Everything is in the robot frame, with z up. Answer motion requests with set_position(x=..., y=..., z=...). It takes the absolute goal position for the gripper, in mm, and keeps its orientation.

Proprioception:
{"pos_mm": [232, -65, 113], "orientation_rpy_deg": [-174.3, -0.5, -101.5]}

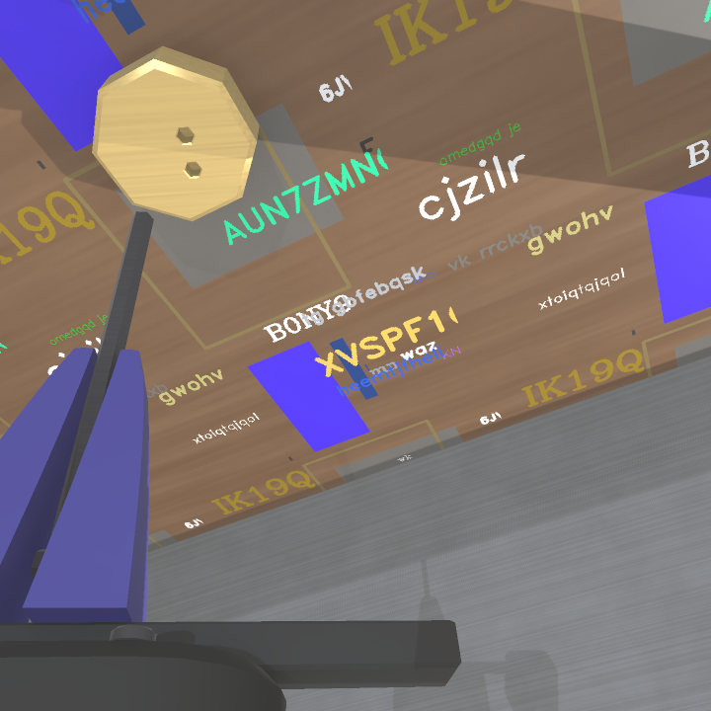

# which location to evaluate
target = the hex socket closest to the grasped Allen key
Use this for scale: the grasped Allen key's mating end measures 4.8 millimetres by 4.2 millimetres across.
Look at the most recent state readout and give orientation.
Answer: [-174.3, -0.5, -101.5]

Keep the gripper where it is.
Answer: set_position(x=232, y=-65, z=113)
